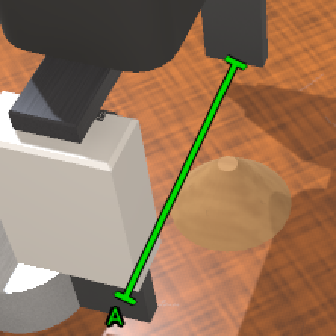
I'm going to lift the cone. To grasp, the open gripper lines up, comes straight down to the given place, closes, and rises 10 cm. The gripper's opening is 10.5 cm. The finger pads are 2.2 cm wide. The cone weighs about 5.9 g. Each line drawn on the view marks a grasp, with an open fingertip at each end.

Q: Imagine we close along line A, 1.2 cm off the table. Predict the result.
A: It slips out of the fingers as they lift.
